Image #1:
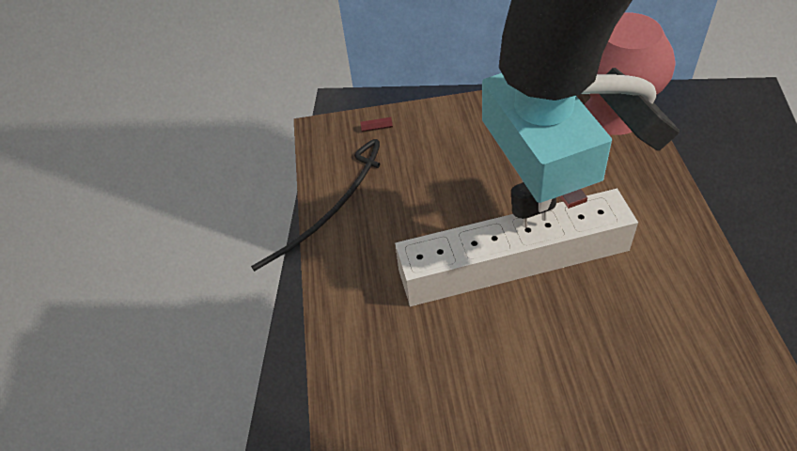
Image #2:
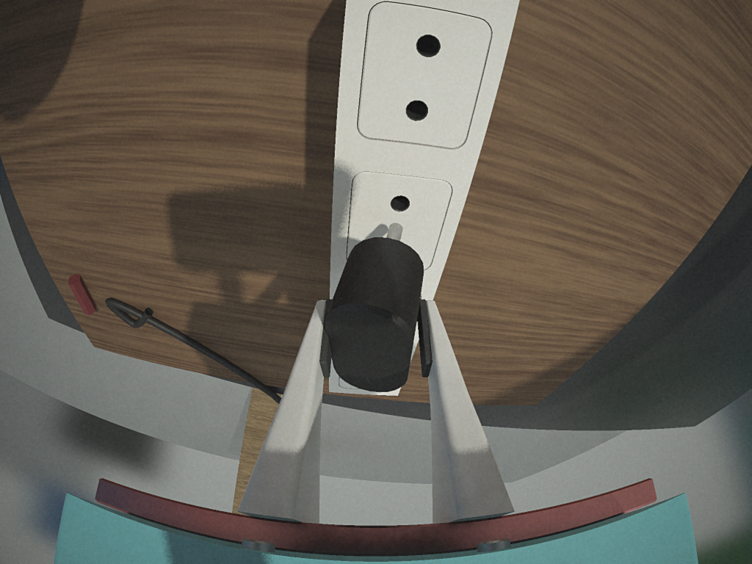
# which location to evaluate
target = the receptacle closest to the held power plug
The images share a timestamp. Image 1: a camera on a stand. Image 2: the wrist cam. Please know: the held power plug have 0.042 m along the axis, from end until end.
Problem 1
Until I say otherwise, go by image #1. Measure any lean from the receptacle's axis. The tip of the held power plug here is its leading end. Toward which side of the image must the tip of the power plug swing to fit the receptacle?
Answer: Left
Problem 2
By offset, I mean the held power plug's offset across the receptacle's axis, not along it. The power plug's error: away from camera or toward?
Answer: Toward the camera.
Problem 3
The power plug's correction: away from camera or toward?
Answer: Away from the camera.
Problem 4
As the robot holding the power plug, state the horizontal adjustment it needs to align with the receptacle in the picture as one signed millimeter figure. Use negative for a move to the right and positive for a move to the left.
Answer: -3 mm
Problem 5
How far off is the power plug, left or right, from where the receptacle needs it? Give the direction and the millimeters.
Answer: 3 mm left
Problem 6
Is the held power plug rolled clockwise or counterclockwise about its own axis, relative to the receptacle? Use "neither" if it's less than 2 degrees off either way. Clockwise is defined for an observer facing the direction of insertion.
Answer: Counterclockwise
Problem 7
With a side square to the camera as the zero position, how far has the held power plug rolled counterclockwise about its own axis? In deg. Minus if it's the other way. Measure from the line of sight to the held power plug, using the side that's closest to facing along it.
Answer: 26
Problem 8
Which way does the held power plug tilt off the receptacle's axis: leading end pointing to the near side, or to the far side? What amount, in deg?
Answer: 9 degrees to the near side
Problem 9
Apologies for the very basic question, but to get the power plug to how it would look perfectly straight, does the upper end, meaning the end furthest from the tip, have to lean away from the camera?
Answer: No
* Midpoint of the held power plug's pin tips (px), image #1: x=534, y=223
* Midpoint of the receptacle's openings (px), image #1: x=538, y=227
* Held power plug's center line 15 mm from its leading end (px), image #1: x=534, y=210
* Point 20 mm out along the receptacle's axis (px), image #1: x=539, y=213
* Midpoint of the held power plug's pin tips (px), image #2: x=395, y=250
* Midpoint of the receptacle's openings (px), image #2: x=395, y=226
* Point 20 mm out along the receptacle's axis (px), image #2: x=398, y=267
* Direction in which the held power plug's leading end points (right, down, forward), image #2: [0.20, -0.71, 0.67]
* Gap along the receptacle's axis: 0.8 cm
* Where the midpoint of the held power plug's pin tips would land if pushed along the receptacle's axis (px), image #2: x=394, y=235
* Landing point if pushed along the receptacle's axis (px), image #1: x=534, y=228
